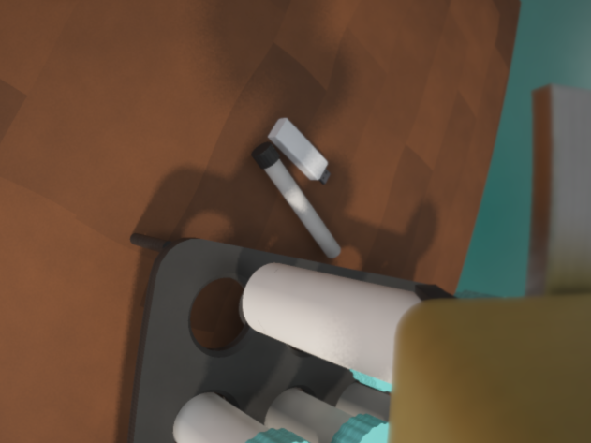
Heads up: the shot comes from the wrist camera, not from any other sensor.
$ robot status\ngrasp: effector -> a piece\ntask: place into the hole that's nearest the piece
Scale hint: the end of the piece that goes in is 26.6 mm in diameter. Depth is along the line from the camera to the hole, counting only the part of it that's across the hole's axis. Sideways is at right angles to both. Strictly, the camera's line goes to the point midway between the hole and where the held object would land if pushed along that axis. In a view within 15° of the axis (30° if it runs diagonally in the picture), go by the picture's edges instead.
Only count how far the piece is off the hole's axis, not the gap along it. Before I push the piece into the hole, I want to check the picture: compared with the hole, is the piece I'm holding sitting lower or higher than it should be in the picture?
higher
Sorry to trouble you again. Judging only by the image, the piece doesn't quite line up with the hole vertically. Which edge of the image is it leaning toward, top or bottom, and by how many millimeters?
Top, 12.2 mm
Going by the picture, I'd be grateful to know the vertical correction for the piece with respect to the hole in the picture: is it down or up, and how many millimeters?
Down, 12.2 mm
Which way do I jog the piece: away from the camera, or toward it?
toward
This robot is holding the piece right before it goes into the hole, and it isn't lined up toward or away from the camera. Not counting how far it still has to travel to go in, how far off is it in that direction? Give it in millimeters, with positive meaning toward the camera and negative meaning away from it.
-7.1 mm
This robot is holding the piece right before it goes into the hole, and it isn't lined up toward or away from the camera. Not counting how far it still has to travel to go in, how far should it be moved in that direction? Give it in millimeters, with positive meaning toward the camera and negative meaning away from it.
+7.1 mm
